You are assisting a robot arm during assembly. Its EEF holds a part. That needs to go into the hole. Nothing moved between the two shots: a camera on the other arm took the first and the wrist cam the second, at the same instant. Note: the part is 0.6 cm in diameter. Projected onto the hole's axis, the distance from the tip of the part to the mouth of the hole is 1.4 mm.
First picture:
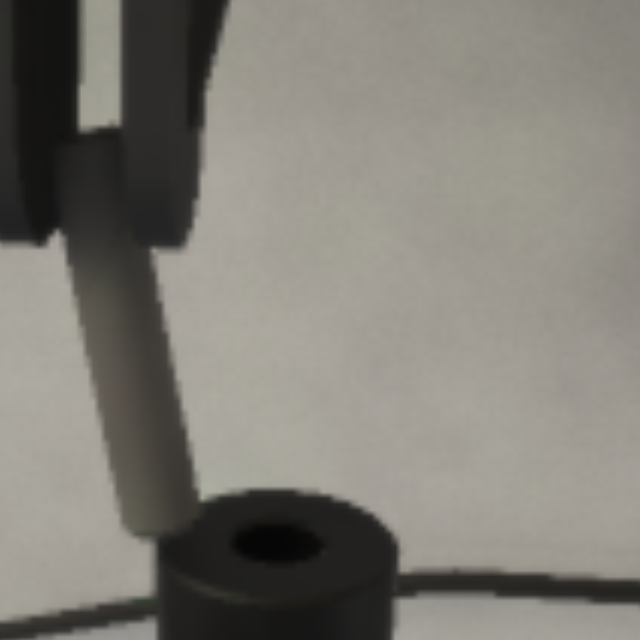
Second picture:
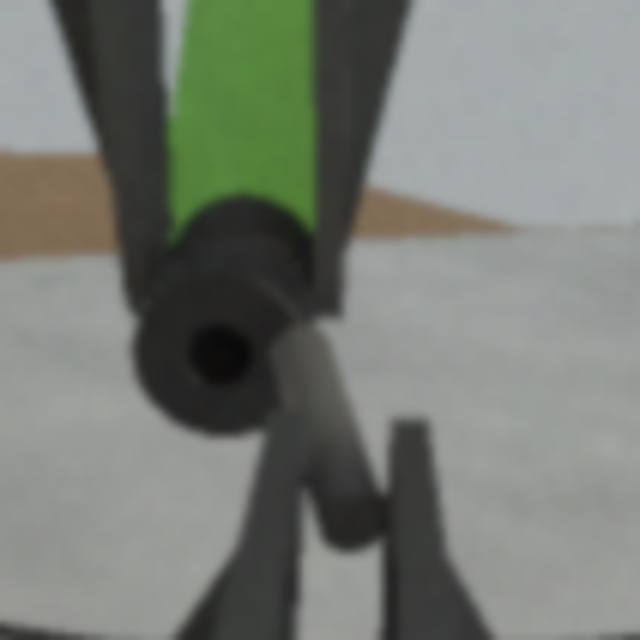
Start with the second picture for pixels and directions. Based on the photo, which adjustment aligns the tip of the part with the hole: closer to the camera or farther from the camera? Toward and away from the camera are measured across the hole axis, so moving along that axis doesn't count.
Farther
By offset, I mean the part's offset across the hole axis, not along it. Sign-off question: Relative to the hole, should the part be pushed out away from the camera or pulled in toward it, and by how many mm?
Out away from the camera, 3.4 mm
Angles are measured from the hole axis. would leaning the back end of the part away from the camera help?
no
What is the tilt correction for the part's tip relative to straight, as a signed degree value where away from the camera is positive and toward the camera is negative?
+5°
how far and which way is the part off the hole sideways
7.7 mm right
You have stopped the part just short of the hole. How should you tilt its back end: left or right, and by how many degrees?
Left, 13°
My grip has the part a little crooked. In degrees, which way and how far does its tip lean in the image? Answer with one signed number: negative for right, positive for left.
13°
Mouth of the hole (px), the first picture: (277, 539)
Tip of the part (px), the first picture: (164, 530)
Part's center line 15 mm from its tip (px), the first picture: (124, 331)
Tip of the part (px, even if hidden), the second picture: (301, 348)
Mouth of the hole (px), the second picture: (219, 358)
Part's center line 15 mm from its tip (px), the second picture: (326, 432)
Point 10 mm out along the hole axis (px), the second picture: (208, 399)
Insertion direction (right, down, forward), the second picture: [0.02, -0.30, 0.95]
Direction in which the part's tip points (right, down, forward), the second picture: [-0.17, -0.42, 0.89]
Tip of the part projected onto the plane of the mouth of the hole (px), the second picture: (302, 343)
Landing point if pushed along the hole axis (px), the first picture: (164, 546)
